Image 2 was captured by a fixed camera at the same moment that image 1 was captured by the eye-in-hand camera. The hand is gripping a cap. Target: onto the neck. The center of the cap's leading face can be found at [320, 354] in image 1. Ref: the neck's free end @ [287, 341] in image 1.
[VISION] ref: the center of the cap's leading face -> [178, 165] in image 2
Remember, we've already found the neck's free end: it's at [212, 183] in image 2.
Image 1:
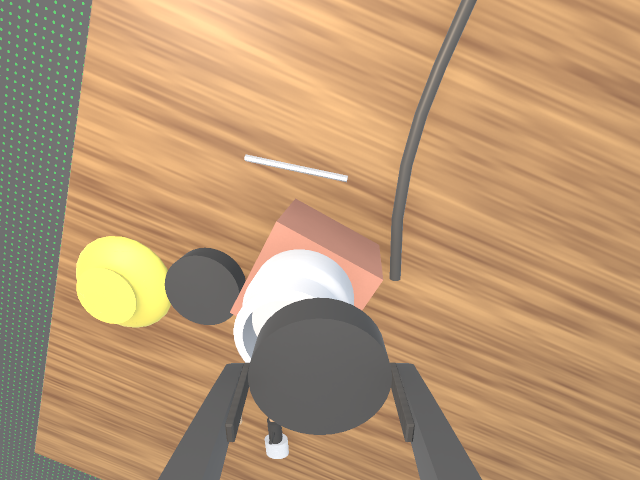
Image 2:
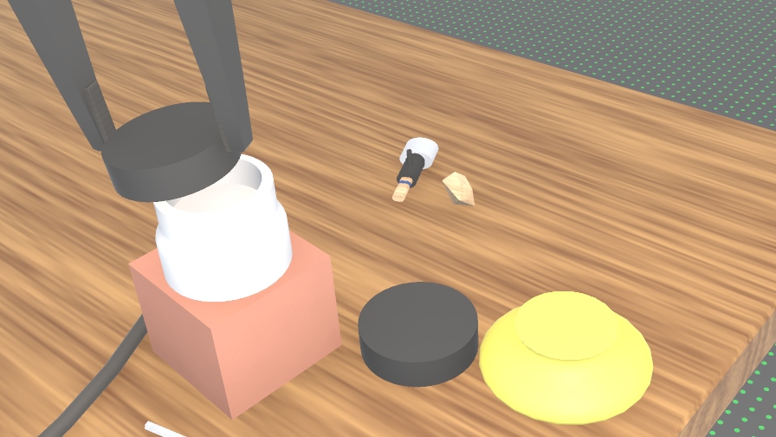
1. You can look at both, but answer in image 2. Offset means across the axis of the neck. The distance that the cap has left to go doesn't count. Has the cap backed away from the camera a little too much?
Yes
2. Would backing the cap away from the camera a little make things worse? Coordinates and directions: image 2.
Yes
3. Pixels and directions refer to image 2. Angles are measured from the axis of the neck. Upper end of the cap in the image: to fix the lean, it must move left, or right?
right
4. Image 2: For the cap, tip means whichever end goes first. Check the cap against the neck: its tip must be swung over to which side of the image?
Left
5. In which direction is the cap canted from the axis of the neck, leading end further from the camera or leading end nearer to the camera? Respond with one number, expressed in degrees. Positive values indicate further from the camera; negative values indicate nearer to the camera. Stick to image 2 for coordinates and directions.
-3.6
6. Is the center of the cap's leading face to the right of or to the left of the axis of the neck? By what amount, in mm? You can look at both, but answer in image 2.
10.8 mm left
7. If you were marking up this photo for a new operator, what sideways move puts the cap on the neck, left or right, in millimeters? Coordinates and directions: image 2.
Right, 10.8 mm
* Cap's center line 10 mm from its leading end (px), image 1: [320, 373]
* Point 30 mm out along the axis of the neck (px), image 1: [267, 400]
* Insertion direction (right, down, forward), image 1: [0.12, -0.34, 0.93]
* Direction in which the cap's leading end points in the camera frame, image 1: [0.00, -0.33, 0.94]
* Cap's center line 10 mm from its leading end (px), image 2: [169, 142]
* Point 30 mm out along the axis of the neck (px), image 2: [197, 112]
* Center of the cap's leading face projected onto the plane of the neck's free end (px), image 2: [180, 178]
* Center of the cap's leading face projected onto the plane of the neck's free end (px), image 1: [321, 345]
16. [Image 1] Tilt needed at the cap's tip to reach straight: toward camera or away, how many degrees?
Toward, 1.8°
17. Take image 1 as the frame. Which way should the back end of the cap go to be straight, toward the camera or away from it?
Away from the camera, by 1.8°.
